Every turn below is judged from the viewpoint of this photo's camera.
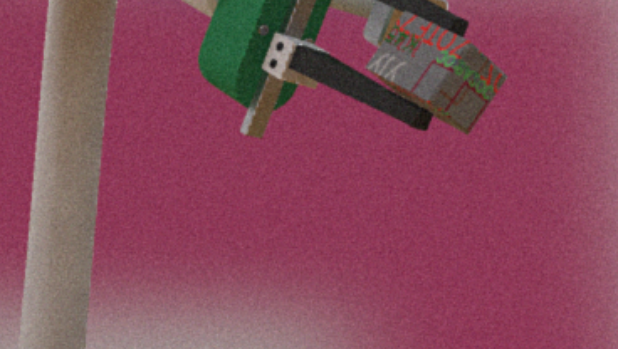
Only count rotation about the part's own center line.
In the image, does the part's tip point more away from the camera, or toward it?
toward

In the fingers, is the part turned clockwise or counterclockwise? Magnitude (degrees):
18 deg clockwise
